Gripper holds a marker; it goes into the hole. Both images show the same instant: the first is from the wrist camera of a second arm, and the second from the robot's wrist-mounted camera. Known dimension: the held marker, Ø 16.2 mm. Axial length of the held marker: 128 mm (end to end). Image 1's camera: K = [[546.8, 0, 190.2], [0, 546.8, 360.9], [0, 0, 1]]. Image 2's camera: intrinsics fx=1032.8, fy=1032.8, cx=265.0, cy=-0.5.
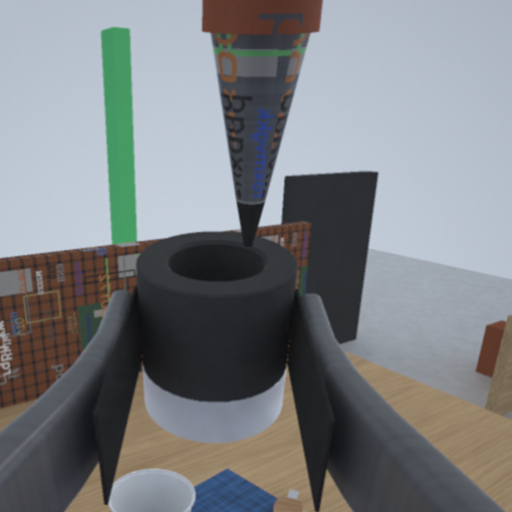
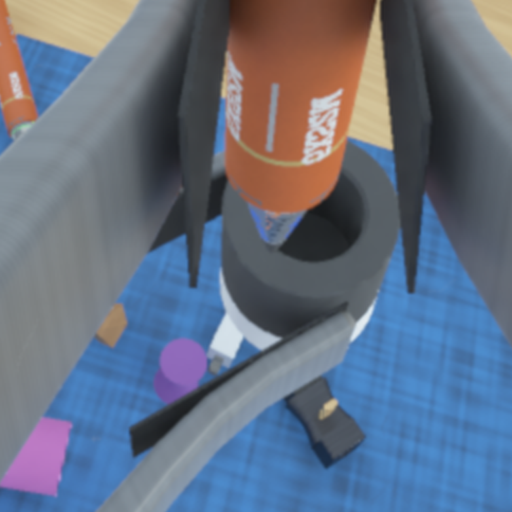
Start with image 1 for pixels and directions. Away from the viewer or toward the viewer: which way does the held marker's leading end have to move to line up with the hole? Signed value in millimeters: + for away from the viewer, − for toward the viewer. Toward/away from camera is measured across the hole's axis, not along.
12
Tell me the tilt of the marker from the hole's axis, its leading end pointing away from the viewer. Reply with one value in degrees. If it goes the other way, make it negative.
0
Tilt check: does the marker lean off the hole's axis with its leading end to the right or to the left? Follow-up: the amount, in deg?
0°
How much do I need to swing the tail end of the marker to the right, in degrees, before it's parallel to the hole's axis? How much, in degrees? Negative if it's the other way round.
0
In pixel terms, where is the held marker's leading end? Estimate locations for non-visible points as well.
(248, 245)
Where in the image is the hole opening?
(216, 259)
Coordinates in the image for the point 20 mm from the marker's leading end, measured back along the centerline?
(255, 118)
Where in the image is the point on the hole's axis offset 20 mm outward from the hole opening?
(218, 153)
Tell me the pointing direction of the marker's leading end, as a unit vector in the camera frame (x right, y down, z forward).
[0.01, 0.83, 0.56]
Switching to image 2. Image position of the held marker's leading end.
(271, 248)
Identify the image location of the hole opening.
(311, 209)
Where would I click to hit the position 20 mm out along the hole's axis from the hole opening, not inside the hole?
(321, 156)
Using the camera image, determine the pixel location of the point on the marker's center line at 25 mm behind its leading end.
(279, 180)
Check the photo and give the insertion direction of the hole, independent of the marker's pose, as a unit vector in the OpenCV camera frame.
[-0.04, 0.59, 0.80]
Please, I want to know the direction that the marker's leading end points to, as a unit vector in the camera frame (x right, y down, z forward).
[-0.04, 0.59, 0.80]
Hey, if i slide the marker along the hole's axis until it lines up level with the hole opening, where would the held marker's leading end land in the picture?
(269, 266)
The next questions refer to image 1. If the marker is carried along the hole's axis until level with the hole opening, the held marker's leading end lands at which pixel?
(245, 286)
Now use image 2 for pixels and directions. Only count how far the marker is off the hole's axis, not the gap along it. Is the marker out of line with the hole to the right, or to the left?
left
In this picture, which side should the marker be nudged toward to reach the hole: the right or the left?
It should be nudged toward the right.
